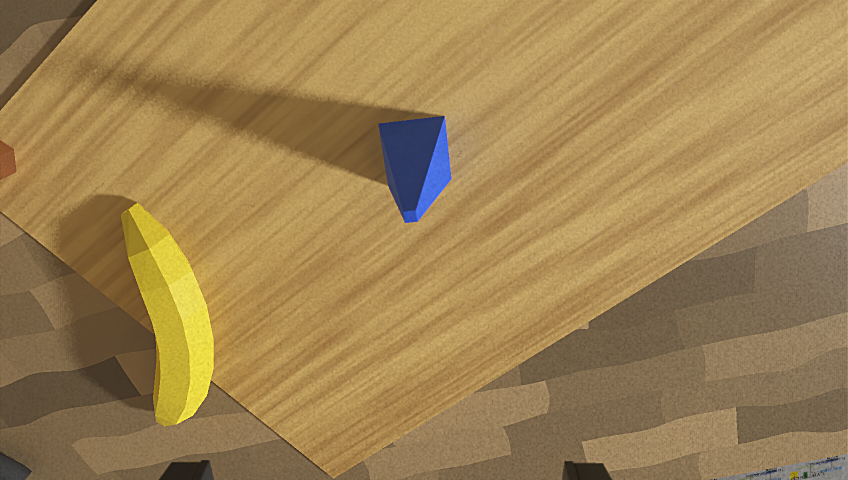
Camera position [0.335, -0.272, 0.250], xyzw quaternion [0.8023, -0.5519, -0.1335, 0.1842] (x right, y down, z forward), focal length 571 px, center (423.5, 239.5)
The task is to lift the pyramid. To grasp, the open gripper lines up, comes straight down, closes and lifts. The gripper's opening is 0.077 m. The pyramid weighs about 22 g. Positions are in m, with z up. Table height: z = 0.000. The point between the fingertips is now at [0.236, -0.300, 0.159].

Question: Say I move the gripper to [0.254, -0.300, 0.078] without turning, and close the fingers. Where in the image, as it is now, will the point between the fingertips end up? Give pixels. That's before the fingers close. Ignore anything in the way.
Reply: [420, 241]

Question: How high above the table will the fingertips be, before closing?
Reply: 0.078 m

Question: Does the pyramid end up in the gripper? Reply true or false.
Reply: false

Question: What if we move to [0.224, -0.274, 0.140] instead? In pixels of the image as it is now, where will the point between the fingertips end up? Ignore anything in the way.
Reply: [278, 418]

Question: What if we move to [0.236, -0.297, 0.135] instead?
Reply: [383, 393]

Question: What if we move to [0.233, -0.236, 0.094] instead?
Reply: [203, 255]

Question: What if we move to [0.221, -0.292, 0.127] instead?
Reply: [352, 407]
